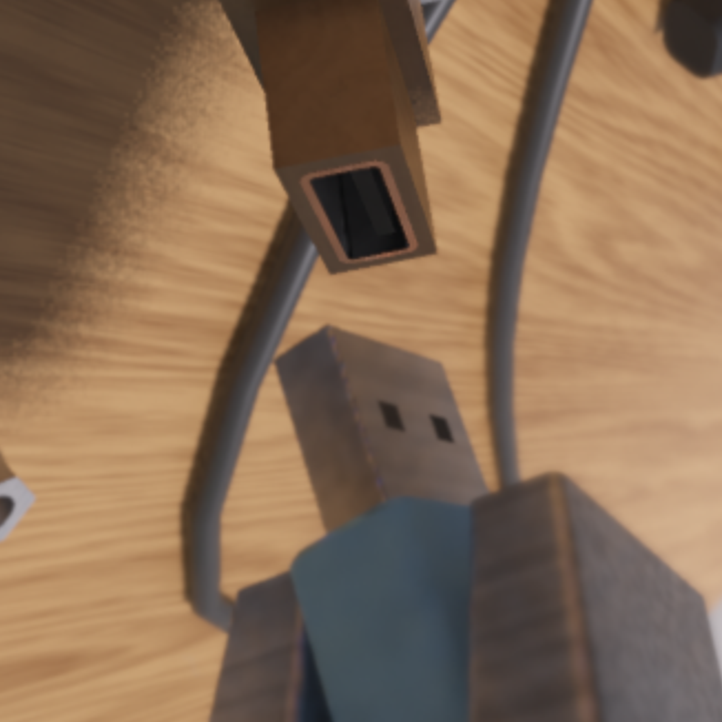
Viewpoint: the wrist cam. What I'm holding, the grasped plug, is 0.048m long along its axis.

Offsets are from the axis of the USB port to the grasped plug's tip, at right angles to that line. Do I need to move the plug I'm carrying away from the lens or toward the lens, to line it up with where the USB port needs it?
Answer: I need to move it away from the lens.
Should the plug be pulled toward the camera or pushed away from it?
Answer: pushed
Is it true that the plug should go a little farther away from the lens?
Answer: Yes
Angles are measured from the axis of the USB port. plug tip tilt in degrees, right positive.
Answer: -9.5
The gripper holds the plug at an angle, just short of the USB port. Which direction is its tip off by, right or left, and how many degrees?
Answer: Left, 9.5 degrees
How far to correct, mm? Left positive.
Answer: -1.4 mm
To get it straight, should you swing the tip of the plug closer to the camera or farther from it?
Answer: closer
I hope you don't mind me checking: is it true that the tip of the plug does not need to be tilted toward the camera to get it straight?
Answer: No
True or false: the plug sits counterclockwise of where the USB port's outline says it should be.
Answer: True.
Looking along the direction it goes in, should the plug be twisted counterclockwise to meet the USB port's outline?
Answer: No.
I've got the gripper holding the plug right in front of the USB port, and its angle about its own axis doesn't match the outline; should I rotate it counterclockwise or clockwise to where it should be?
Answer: Rotate it 26.1° clockwise.
